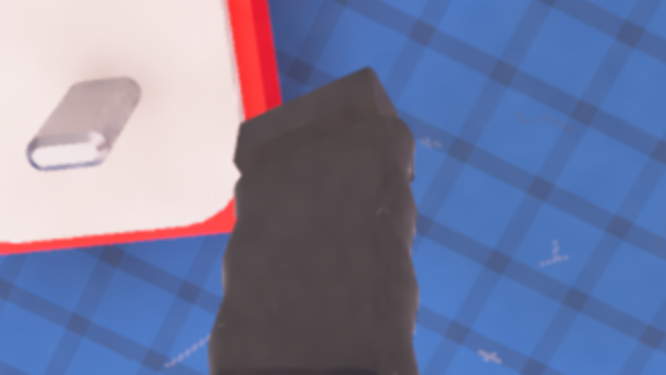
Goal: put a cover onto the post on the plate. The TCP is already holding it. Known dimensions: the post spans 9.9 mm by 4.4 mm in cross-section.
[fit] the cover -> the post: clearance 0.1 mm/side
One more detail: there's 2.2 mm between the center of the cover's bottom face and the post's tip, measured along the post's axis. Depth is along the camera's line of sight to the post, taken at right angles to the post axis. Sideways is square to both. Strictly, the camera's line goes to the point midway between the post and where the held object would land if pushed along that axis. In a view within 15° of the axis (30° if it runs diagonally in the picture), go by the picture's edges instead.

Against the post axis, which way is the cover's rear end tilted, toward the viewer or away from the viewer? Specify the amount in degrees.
away, 8.5°

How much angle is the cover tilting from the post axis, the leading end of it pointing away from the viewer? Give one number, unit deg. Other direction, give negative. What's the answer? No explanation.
-8.5

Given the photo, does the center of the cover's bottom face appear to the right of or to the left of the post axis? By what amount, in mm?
right, 26.3 mm

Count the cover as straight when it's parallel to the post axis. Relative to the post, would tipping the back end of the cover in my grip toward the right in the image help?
No

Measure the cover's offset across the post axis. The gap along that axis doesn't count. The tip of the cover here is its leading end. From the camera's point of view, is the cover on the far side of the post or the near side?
The near side

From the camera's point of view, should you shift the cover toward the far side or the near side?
The far side

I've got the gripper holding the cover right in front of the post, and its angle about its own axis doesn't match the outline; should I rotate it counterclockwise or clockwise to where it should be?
Rotate it 19.1° clockwise.

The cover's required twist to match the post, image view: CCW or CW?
CW

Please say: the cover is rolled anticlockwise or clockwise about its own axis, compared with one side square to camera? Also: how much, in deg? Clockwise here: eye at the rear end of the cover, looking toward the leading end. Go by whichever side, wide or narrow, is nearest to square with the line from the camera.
anticlockwise, 30.6°
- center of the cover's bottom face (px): (325, 134)
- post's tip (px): (64, 154)
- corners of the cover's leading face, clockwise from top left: (235, 123), (371, 63), (416, 145), (282, 202)
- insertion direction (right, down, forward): [0.09, -0.33, 0.94]
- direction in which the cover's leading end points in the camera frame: [0.06, -0.49, 0.87]
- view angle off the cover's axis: 27.9°
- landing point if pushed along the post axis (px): (327, 128)
